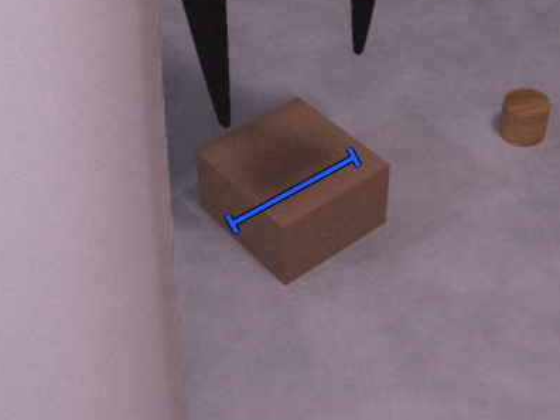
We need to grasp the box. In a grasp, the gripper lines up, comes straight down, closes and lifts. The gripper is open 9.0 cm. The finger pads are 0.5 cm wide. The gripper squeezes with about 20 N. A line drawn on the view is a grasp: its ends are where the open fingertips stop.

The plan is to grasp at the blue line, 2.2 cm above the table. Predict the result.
It's held firmly, and lifts cleanly.
